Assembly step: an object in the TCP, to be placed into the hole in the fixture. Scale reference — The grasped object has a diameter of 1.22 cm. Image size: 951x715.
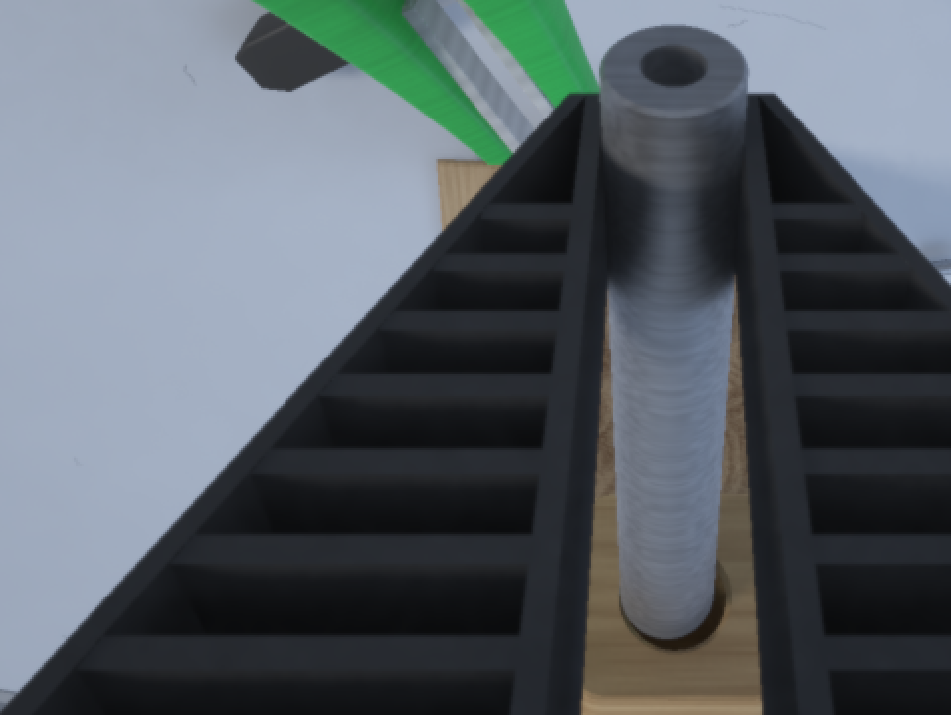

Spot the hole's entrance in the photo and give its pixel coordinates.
(675, 594)

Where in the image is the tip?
(666, 590)

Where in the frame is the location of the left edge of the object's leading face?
(620, 590)

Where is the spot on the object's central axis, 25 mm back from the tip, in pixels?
(668, 483)

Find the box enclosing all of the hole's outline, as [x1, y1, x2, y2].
[624, 545, 726, 647]

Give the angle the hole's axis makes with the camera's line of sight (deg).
27

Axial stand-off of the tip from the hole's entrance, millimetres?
0.3 mm

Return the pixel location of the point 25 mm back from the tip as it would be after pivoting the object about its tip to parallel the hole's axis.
(666, 479)

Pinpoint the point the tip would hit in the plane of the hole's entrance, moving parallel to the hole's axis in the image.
(666, 591)

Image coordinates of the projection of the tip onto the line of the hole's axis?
(675, 593)

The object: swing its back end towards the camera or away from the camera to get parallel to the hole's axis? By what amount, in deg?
1° away

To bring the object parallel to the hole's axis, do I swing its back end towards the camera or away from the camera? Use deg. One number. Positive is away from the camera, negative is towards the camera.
+1

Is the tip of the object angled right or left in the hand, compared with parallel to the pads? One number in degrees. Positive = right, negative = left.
-1

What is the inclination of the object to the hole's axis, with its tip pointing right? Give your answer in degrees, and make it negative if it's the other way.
0
